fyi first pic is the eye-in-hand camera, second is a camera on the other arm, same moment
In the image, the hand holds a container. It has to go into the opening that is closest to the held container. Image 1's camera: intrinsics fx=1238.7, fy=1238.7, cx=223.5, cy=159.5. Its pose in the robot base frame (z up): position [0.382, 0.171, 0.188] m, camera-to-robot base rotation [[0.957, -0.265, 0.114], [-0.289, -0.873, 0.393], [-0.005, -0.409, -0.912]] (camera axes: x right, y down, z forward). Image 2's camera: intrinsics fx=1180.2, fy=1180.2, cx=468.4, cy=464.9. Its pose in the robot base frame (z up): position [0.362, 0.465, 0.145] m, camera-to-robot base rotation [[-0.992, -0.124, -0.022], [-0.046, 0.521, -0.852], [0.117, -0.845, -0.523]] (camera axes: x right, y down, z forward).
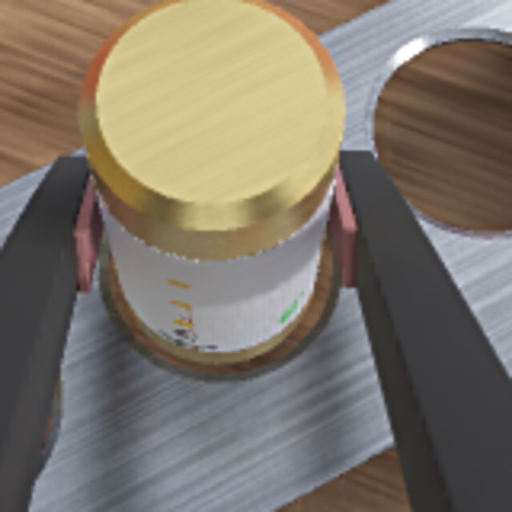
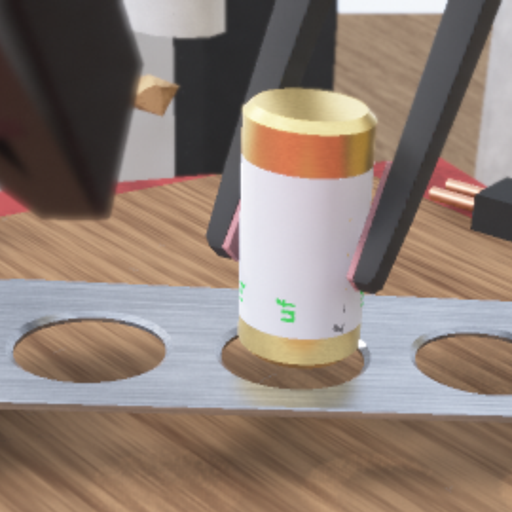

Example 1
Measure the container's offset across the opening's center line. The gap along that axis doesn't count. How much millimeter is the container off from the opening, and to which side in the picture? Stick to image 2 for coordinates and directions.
1.2 mm to the right
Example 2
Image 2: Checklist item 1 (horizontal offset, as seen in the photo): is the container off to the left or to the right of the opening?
Right
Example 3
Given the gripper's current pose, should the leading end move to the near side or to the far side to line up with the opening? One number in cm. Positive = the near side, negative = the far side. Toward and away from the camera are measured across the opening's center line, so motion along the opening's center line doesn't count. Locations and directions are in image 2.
+0.18
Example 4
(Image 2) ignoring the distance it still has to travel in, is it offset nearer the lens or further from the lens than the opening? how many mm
further from the lens, 1.8 mm
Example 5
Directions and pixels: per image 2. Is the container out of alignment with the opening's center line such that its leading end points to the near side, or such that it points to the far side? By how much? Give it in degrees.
0 degrees
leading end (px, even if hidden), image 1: (218, 272)
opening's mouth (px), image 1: (220, 261)
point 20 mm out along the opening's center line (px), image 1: (219, 208)
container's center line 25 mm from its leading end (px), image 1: (215, 205)
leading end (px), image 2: (299, 344)
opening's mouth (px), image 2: (293, 352)
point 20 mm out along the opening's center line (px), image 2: (297, 269)
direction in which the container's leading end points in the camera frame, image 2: [-0.12, 0.84, 0.52]
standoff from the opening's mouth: 0.11 cm
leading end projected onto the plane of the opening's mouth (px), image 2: (298, 348)
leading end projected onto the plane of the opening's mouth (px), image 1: (218, 275)
